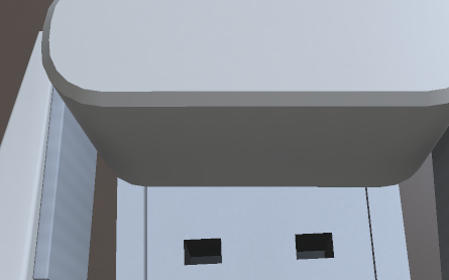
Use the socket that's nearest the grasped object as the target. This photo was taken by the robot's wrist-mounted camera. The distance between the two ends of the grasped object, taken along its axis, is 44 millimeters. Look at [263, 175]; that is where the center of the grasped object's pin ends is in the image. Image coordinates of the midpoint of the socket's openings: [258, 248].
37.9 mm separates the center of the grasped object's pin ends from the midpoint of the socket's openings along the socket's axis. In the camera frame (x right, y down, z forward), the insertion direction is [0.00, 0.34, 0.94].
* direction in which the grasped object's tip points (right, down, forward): [0.02, 0.32, 0.95]
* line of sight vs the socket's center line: 12°
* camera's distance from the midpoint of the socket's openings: 14.2 cm
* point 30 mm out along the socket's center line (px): [259, 207]
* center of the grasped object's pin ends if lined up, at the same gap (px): [260, 192]
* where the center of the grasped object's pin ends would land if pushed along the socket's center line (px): [261, 235]
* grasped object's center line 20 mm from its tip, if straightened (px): [265, 123]

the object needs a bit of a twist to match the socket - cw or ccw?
ccw

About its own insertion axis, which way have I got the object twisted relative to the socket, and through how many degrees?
Clockwise, through 3 degrees.

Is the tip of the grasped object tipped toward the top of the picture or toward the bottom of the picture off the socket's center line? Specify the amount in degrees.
up, 1°

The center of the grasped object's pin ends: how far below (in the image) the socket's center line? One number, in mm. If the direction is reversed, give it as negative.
-2.8

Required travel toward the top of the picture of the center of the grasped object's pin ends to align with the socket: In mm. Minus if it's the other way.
-2.8
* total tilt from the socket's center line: 1°
